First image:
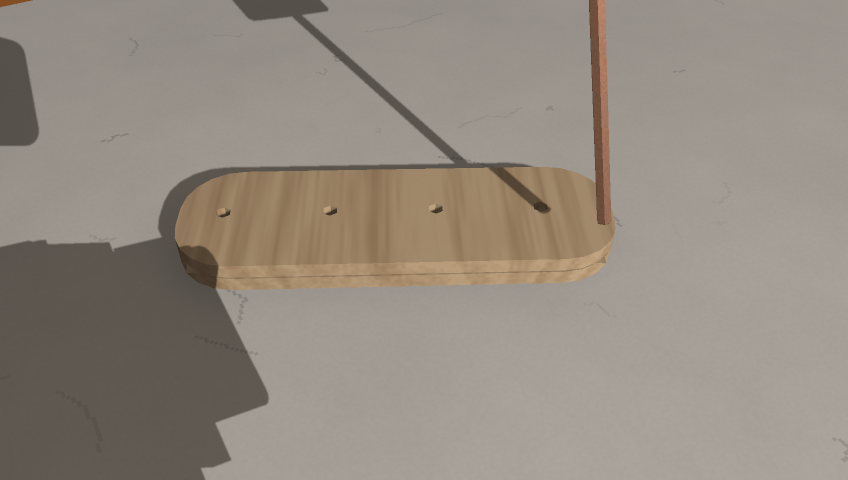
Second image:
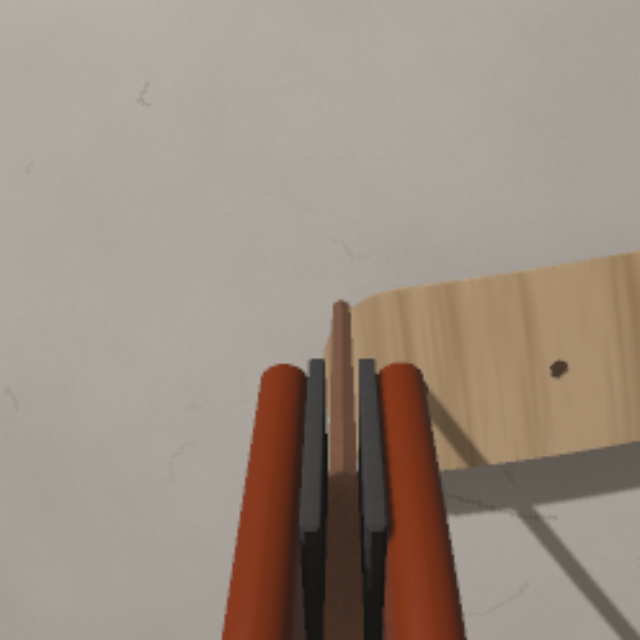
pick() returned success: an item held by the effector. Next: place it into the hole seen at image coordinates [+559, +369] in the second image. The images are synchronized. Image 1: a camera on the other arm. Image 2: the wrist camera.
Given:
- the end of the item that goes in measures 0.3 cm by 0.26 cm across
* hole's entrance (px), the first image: (435, 208)
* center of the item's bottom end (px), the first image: (604, 222)
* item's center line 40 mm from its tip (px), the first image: (597, 18)
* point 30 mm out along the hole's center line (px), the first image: (438, 89)
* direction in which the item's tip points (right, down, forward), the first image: [0.14, 0.87, 0.47]
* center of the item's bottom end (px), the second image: (341, 308)
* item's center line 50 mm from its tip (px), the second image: (343, 481)
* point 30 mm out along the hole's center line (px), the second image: (587, 410)
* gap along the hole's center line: 8.8 mm
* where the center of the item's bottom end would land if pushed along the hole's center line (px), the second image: (350, 303)
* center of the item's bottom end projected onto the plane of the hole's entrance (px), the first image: (597, 254)
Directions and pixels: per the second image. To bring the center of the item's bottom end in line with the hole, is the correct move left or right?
right
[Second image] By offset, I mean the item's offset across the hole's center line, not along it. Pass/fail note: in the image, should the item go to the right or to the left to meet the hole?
To the right
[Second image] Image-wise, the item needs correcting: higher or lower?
Lower
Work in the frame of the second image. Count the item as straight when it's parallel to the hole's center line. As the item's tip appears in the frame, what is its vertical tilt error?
Tip tilted up
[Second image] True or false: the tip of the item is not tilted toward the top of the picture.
False
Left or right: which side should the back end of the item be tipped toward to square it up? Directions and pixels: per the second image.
Left
